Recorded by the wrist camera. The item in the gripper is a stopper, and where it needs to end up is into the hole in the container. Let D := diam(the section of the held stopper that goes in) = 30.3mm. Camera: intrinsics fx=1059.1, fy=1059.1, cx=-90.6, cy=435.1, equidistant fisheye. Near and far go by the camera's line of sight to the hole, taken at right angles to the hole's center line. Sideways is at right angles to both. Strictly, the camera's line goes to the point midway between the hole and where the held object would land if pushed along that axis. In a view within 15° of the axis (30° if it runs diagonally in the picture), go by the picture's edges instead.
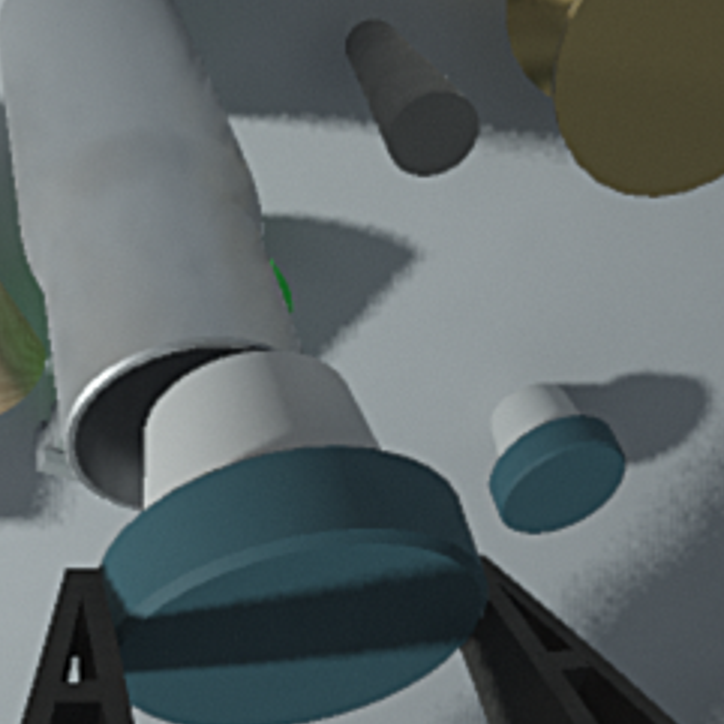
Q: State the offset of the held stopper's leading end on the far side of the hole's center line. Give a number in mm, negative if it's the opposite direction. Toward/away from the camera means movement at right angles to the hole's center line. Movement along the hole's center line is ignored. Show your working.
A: Leading end at (250, 425), hole at (193, 435)
Gap along the axis ≈ 2.5 mm
Pushed straight in, it lands at (246, 411)
Its miss has a component of 10.3 px nearer to the camera
Scale that way ≈ 5.21 px/mm
Offset = 10.3 / 5.21 = 2.0 mm
So: -2.0
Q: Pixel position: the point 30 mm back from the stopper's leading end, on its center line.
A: (298, 641)
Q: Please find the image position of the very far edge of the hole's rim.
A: (213, 504)
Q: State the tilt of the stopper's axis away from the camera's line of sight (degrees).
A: 52°
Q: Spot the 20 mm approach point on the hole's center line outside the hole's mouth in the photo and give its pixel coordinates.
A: (221, 565)
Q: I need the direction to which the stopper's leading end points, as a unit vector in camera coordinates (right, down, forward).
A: [0.01, -0.77, 0.64]
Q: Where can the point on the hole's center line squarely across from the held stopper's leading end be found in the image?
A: (197, 450)
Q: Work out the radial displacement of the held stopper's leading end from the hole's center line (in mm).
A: 7.4 mm
